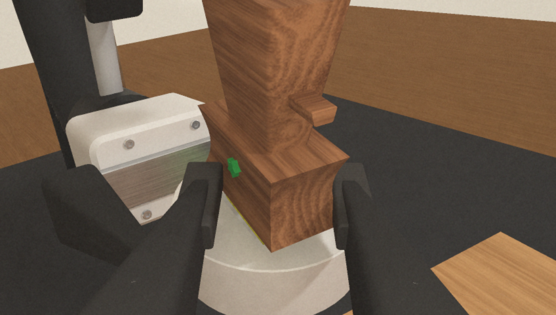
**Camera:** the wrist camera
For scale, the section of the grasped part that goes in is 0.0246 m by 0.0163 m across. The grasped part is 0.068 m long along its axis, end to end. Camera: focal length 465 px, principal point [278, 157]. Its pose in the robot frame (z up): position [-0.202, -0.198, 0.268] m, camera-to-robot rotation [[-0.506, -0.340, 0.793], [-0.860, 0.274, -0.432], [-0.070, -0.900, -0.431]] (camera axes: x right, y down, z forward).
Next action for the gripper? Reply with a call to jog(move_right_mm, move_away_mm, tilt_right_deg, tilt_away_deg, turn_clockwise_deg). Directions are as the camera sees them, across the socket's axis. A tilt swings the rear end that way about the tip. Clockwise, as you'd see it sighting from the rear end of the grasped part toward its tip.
jog(-2.7, 5.7, 0, 0, -2)
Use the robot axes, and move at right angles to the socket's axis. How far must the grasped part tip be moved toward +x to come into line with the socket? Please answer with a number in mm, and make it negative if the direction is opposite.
6.2
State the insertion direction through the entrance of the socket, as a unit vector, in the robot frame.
[0.15, 0.00, -0.99]
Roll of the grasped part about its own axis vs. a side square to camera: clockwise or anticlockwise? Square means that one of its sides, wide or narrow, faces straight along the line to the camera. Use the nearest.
anticlockwise
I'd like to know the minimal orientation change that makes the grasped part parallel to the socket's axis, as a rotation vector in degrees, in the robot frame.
[0, 0, 0]
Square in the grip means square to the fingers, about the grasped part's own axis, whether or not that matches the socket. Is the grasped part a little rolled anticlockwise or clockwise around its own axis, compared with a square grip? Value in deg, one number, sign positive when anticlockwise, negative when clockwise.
30.0
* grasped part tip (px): [267, 212]
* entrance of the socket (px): [258, 206]
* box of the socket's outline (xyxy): [217, 178, 302, 238]
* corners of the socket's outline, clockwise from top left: [217, 193], [261, 178], [302, 219], [255, 238]
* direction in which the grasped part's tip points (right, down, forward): [-0.01, 0.84, 0.55]
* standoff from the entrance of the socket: 2.0 mm
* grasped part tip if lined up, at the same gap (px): [258, 201]
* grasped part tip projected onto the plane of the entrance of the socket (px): [267, 217]
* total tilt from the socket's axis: 0.0°
